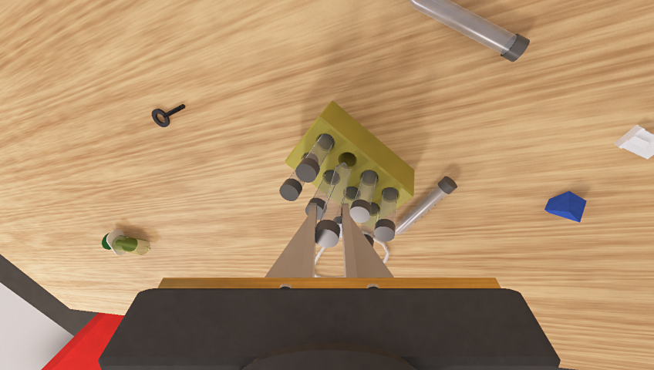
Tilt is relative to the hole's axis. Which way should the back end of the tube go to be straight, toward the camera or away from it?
Away from the camera, by 2.5°.
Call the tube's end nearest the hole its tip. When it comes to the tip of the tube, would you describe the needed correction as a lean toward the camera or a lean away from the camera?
Toward
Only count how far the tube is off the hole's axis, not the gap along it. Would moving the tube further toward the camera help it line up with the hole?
Yes
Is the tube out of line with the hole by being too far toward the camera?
No
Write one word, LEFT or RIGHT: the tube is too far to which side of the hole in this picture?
LEFT
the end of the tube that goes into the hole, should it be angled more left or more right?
right
